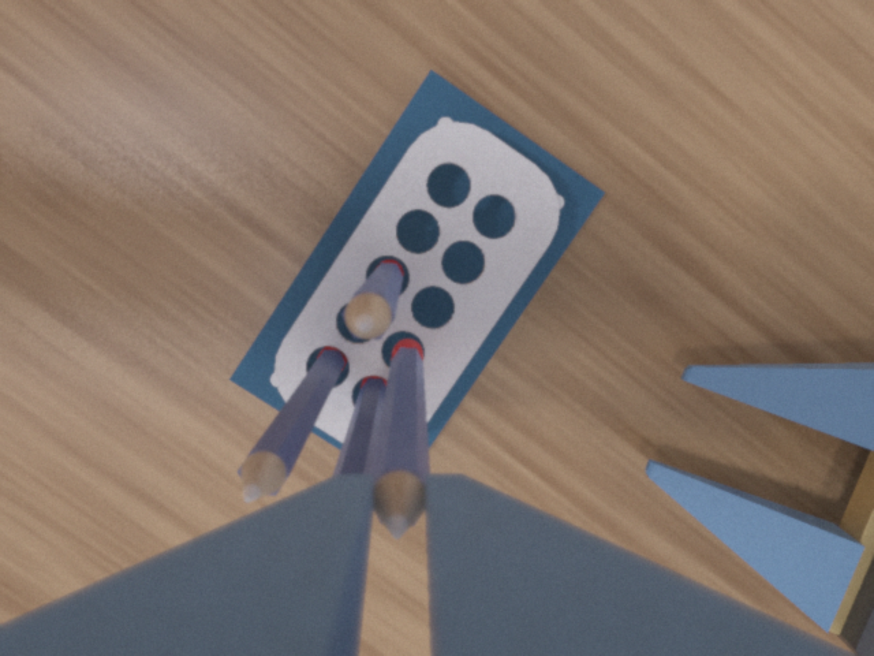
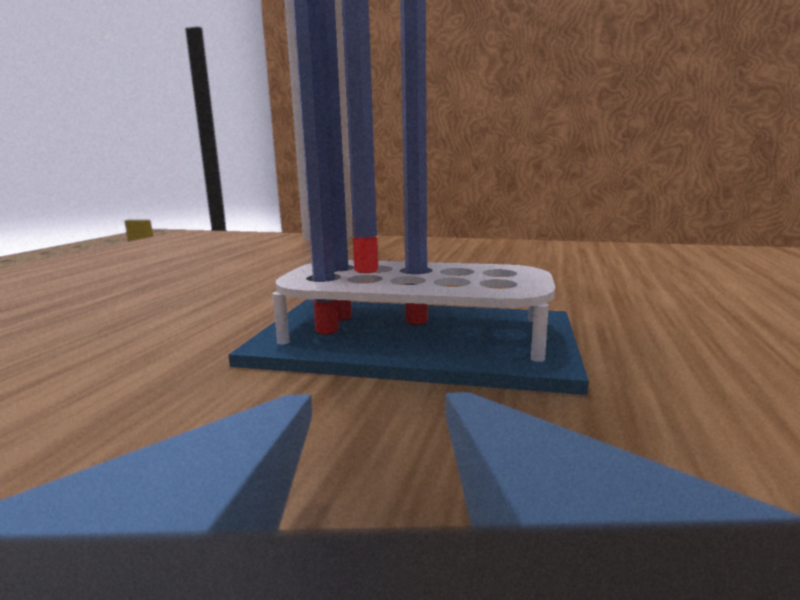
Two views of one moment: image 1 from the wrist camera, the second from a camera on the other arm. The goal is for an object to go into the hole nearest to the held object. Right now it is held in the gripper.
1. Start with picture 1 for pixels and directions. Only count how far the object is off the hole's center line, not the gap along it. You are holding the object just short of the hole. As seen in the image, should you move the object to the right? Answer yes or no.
No
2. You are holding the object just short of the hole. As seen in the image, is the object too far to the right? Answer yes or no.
Yes
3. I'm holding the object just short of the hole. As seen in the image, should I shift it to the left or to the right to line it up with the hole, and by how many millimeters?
To the left, 2 mm
